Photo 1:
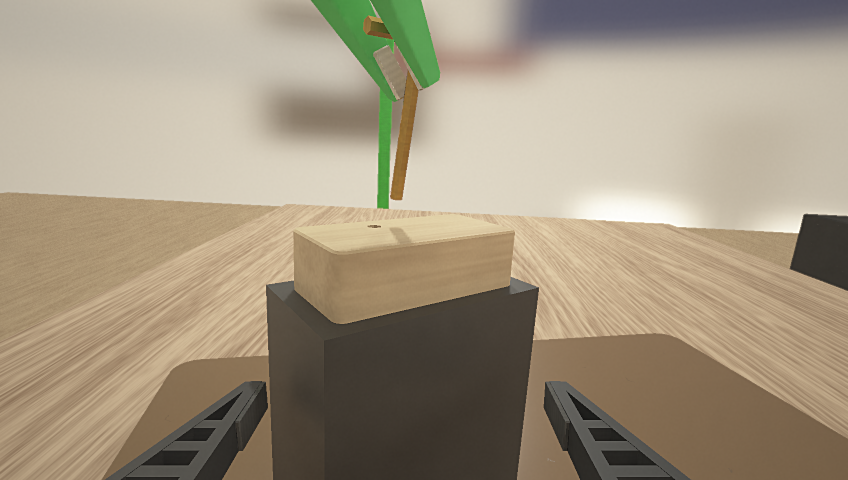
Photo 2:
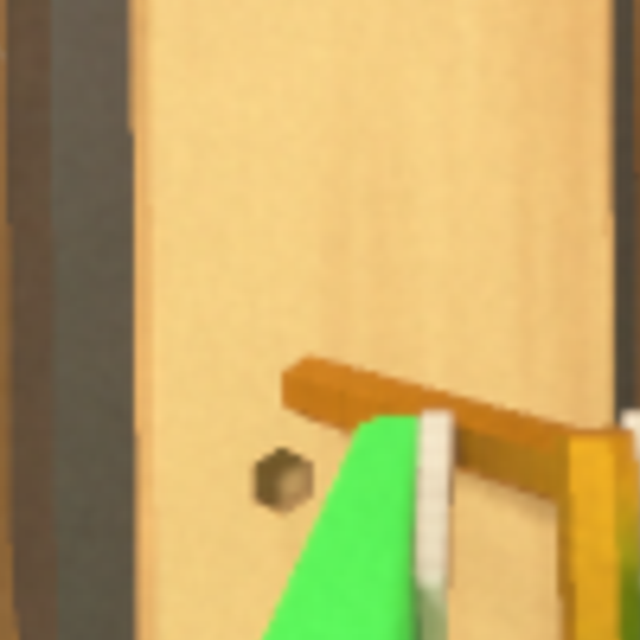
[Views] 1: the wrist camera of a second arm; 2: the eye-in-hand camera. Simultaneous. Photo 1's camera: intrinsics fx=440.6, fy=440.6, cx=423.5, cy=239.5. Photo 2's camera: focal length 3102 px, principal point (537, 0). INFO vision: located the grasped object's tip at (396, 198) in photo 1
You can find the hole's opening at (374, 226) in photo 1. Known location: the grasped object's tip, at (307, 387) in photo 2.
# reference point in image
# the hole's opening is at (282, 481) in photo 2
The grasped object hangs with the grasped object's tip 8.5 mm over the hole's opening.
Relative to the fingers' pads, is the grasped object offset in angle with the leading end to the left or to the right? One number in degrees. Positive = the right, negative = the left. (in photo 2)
-22.4
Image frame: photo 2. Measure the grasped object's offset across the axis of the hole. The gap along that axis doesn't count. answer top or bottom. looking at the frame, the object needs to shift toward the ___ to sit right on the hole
bottom
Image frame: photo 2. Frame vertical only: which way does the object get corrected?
Toward the bottom
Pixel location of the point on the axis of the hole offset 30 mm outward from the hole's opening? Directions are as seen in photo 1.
(376, 127)
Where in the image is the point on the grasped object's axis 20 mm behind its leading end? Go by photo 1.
(405, 135)
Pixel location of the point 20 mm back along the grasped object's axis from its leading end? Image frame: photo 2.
(412, 419)
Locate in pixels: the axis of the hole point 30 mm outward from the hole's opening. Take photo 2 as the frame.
(341, 549)
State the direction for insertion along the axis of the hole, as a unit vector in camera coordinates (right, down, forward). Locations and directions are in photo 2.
[-0.20, 0.02, 0.98]
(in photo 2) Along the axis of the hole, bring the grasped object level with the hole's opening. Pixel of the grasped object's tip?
(292, 374)
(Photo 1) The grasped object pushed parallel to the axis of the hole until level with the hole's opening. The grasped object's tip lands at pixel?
(395, 225)
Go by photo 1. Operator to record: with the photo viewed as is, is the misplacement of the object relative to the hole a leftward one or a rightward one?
Rightward
